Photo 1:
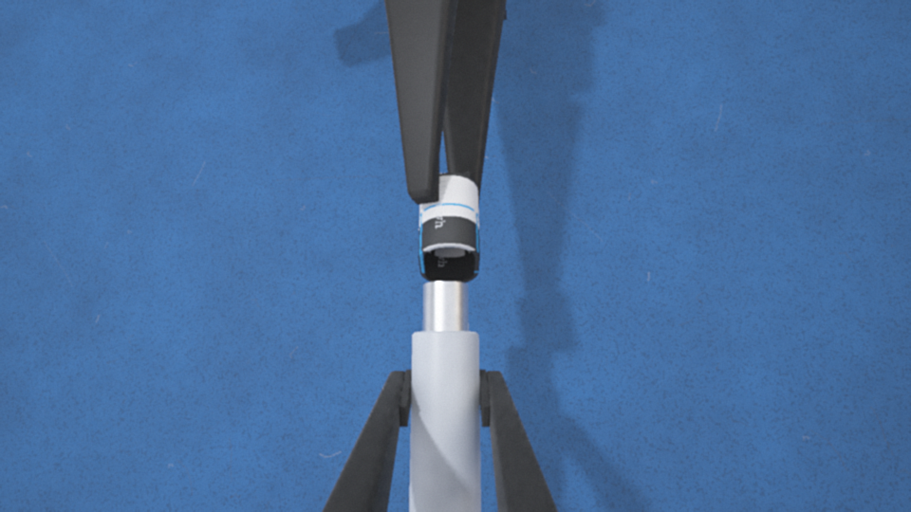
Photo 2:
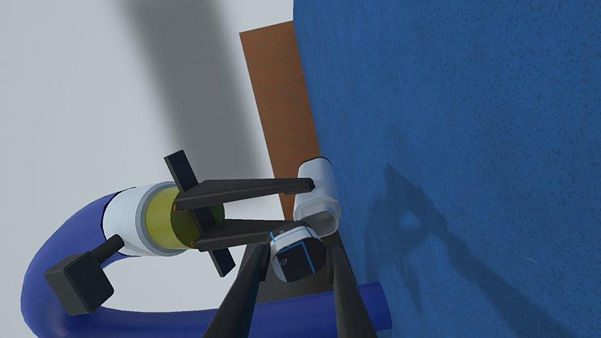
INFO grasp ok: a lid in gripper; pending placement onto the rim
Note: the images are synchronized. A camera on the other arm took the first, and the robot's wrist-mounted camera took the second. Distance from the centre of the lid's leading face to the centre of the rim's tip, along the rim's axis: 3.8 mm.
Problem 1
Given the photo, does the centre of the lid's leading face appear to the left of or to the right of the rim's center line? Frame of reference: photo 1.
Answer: Right
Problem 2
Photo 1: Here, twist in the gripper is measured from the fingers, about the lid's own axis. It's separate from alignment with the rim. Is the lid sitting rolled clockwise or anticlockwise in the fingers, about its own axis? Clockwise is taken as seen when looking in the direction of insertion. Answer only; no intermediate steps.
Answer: Anticlockwise
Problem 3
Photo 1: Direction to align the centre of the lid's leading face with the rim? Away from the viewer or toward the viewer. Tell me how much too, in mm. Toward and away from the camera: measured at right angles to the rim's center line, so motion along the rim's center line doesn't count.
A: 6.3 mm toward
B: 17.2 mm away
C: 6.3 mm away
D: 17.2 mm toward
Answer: B
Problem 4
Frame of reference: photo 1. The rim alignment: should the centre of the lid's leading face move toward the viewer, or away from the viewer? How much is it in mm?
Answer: Away, 17.2 mm
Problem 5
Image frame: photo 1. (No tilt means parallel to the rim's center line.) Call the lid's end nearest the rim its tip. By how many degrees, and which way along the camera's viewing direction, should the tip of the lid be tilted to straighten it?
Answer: 16° away from the camera
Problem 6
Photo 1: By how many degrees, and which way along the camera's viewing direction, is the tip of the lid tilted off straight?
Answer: 16° toward the camera
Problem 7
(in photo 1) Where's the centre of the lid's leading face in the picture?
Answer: (449, 266)
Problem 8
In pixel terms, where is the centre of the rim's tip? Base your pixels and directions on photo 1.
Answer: (446, 287)
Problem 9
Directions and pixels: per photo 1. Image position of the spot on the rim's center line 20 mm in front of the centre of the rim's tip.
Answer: (446, 232)
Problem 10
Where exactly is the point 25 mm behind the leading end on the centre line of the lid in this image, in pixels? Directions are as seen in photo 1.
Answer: (449, 201)
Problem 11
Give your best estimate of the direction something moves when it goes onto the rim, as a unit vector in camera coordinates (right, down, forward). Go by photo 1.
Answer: [0.00, 0.97, -0.23]
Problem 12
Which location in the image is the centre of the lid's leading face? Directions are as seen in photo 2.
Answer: (290, 239)
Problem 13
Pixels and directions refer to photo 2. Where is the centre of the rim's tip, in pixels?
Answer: (318, 225)
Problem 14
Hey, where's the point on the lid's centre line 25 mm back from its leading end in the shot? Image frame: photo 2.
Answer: (300, 258)
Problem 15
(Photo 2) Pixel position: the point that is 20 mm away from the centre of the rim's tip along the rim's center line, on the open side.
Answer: (319, 242)
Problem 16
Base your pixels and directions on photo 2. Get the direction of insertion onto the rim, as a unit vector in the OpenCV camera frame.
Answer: [0.03, -0.27, 0.96]
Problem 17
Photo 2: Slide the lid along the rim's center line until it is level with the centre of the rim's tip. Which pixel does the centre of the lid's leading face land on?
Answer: (290, 236)
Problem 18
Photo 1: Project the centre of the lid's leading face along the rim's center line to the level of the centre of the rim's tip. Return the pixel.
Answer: (449, 278)
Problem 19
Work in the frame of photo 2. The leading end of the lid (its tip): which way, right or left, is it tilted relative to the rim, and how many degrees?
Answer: Left, 15°
